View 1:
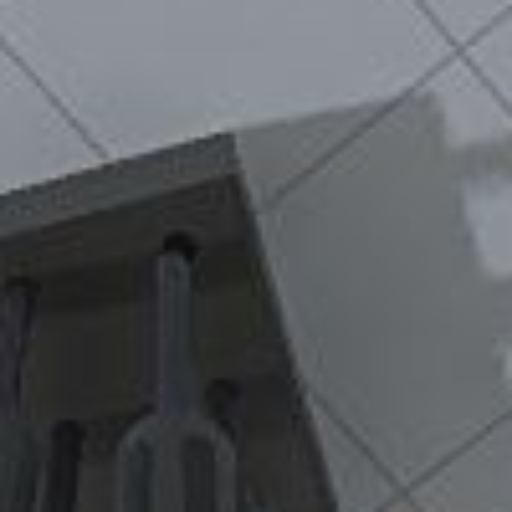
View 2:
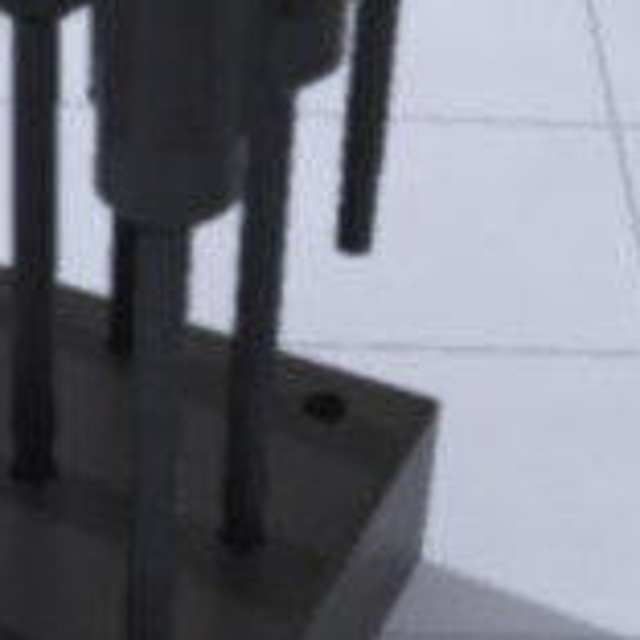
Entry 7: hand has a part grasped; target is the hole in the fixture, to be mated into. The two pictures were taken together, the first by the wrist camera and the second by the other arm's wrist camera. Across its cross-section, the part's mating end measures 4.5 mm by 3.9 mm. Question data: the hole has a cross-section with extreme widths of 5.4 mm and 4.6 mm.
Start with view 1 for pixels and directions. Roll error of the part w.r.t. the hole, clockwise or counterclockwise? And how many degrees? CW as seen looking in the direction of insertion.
Can't tell exactly from this view: probably between 38° clockwise and 9° clockwise. A closer look or another angle would help.
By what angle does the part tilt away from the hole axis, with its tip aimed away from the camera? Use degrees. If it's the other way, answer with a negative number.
0
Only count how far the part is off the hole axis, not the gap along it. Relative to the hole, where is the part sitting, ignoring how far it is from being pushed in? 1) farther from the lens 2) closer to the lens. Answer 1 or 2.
2
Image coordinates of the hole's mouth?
(178, 248)
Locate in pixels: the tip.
(172, 266)
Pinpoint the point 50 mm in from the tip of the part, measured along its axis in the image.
(174, 415)
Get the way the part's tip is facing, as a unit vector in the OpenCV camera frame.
[0.02, -0.31, 0.95]
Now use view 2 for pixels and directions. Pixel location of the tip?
(353, 246)
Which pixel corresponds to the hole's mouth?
(325, 406)
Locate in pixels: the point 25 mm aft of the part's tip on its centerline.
(374, 41)
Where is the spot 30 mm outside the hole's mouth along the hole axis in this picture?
(347, 176)
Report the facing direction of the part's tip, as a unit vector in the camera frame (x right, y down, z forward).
[-0.11, 0.77, 0.63]
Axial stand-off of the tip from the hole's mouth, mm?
19 mm
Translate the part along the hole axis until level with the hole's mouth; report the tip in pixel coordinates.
(339, 386)
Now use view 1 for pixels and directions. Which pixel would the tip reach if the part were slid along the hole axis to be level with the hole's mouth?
(172, 223)
